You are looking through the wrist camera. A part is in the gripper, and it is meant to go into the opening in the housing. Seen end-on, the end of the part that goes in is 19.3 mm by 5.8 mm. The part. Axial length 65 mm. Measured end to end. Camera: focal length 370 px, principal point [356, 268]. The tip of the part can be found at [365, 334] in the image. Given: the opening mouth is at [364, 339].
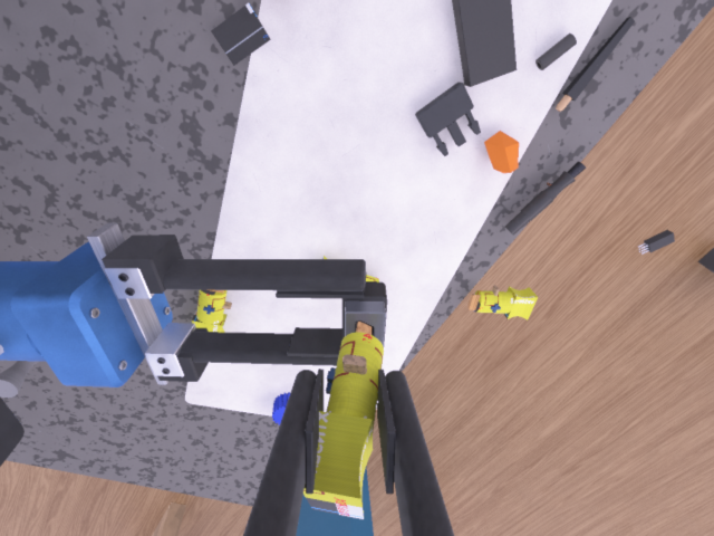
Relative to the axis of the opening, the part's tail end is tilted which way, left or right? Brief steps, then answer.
Tip at [365, 334]
50 mm back along its center line: [343, 454]
If it were straight, that would be at [368, 439]
The difference has a component of 26.8 px left
At about 2.95 px/mm, that's 26.8 / 2.95 = 9.1 mm
Its tail end leans asin(9.1 / 50) = 10° that way, so its tip points right
So: left
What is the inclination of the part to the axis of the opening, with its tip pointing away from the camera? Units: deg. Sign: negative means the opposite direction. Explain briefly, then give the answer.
If it were straight, the part would be seen about 43° from end-on
It's seen about 57° from end-on
Its tail end leans 57 - 43 = 14° farther from the camera, so its tip points closer to the camera
So: -14
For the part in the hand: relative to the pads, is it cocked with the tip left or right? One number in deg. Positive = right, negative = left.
10
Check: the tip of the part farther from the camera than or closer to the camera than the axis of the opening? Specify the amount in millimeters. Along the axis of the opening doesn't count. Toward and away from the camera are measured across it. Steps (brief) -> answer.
Tip at [365, 334], opening at [364, 339]
Gap along the axis ≈ 5.3 mm
Pushed straight in, it lands at [365, 326]
Its miss has a component of 13.1 px closer to the camera
Scale that way ≈ 1.64 px/mm
Offset = 13.1 / 1.64 = 8.0 mm
So: 8.0 mm closer
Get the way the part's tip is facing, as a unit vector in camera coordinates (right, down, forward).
[0.17, -0.72, 0.67]
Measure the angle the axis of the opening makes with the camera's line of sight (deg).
43
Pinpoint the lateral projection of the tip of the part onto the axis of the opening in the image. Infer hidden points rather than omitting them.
[364, 347]
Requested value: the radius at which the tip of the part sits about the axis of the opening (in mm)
8.1
